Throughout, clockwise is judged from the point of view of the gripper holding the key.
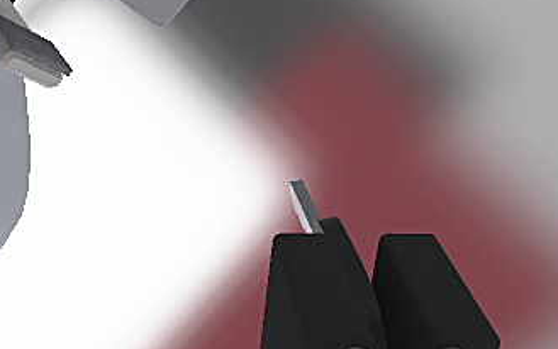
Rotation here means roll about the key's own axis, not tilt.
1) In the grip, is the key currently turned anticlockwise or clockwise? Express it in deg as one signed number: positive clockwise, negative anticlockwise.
-13
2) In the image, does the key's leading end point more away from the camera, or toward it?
Away
